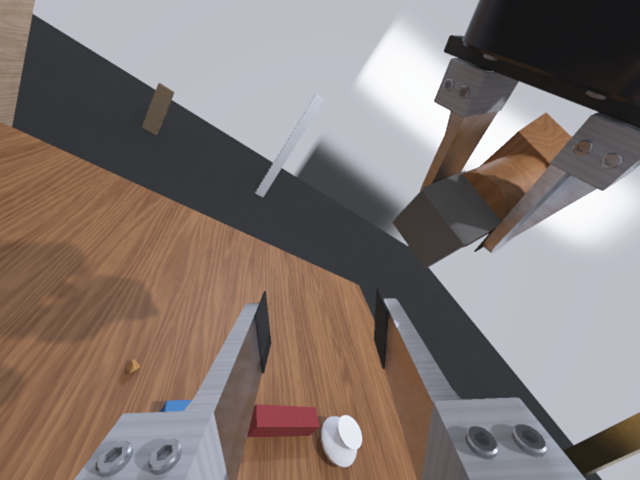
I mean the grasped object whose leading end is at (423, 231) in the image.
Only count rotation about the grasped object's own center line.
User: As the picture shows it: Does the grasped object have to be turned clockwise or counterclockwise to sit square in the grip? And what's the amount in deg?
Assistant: 17° counterclockwise
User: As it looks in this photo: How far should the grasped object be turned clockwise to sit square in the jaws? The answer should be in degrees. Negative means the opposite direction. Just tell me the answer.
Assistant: -17
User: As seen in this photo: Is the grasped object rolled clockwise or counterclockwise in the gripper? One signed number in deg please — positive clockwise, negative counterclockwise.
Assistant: 17
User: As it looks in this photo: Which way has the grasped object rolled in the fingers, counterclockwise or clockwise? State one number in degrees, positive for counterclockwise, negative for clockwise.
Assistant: -17
